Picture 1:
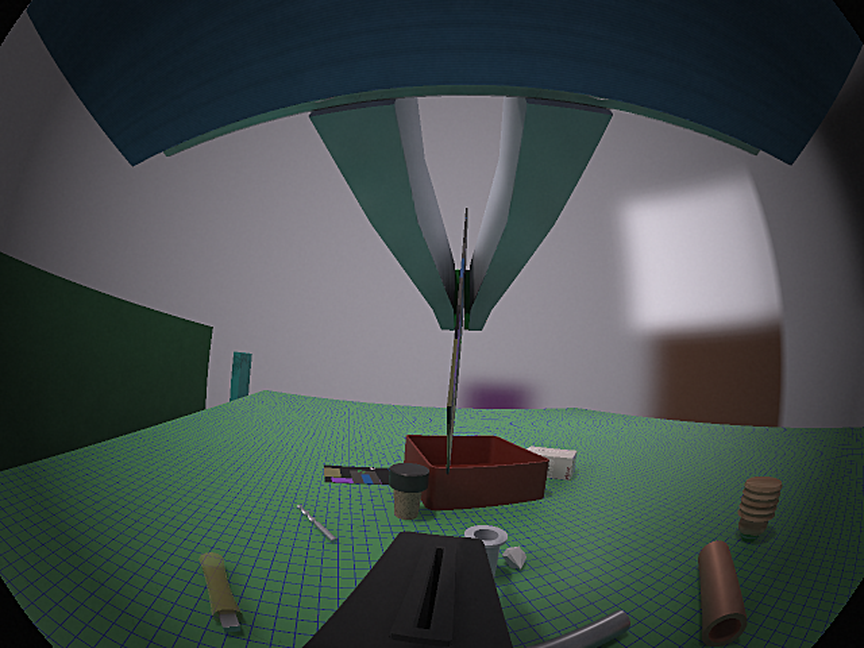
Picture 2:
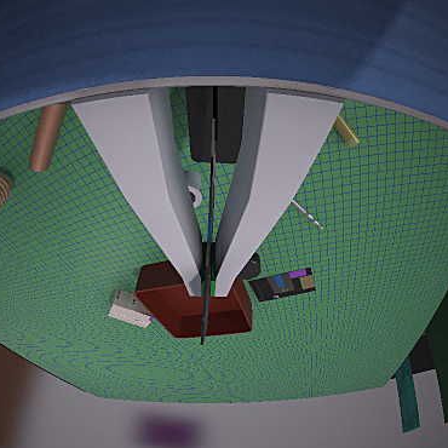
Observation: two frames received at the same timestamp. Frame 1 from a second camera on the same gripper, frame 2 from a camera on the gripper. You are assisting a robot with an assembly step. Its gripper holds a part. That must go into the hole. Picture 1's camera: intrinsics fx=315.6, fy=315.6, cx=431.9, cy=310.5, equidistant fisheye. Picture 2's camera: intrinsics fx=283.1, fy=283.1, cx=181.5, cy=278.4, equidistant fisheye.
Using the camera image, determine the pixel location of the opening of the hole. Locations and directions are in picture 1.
(434, 576)

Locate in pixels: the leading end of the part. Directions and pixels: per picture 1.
(448, 450)

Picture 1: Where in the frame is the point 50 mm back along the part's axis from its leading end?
(460, 318)

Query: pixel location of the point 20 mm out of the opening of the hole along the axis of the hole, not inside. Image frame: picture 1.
(442, 508)

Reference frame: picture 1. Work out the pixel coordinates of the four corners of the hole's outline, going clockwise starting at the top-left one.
(436, 546), (444, 547), (430, 627), (416, 626)

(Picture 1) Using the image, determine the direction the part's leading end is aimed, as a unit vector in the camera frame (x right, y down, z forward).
[-0.12, 0.71, -0.69]

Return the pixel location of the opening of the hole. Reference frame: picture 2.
(215, 103)

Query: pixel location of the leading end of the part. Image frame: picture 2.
(214, 150)

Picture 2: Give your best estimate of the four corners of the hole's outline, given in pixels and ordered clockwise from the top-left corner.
(212, 59), (217, 59), (217, 140), (213, 140)

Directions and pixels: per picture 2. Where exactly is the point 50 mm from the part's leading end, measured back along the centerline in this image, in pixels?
(209, 252)

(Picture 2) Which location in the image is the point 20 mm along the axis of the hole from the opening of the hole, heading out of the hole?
(214, 123)

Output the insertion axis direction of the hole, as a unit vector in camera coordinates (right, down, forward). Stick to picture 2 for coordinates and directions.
[0.10, -0.91, 0.39]

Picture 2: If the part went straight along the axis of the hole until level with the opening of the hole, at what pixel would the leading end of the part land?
(216, 111)

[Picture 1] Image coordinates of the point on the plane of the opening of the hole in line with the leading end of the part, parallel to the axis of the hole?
(434, 568)

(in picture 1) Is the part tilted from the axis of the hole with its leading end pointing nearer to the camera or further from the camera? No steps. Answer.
Nearer

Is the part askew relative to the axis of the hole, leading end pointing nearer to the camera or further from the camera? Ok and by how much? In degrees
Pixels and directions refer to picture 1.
Nearer, 20°

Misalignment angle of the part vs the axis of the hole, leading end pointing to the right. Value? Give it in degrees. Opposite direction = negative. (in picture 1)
0

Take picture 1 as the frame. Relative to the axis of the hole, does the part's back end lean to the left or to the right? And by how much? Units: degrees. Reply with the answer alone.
0°

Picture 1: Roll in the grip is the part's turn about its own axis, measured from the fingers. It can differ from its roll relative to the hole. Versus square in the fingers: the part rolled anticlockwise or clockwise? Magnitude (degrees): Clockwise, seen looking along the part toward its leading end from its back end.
Anticlockwise, 1°

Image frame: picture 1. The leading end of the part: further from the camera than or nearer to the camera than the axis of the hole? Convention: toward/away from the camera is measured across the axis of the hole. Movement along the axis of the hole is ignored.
Further

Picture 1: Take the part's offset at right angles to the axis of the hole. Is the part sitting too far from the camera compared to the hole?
Yes
